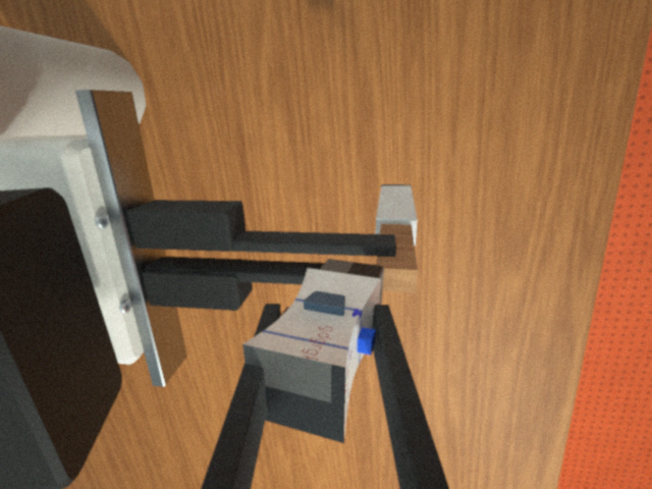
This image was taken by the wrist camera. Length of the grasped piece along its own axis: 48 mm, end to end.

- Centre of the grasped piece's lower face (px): [354, 280]
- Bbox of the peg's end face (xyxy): [374, 267, 417, 293]
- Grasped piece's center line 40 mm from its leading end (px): [309, 365]
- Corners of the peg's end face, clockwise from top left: [375, 267], [417, 270], [415, 293], [374, 290]
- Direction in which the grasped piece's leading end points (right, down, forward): [0.31, -0.36, 0.88]
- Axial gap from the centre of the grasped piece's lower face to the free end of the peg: 4 mm
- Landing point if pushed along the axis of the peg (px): [355, 275]
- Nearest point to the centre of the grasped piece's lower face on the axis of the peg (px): [395, 285]
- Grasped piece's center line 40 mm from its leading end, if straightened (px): [333, 368]
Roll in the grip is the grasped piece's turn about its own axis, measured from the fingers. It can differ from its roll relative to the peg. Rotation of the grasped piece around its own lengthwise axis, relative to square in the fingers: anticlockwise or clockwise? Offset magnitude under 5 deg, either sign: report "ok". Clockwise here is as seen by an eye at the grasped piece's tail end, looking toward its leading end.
ok
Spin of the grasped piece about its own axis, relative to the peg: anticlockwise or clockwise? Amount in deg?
Clockwise, 1 deg
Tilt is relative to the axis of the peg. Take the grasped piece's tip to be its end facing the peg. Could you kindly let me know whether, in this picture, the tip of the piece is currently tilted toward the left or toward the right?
The tip is tilted toward the right.
